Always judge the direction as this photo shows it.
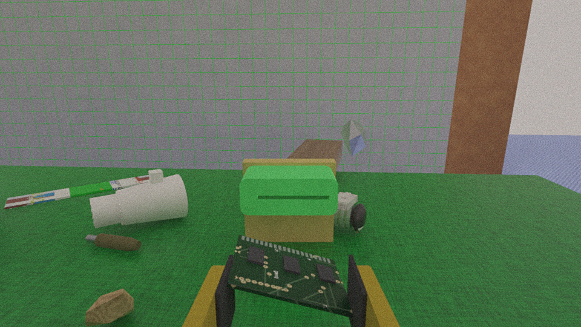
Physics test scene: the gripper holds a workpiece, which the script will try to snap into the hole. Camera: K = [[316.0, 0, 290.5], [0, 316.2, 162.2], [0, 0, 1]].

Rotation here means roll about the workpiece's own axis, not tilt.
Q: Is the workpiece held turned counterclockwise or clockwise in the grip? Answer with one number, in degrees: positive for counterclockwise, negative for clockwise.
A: -18
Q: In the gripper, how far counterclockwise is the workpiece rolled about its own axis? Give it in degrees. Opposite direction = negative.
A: -18
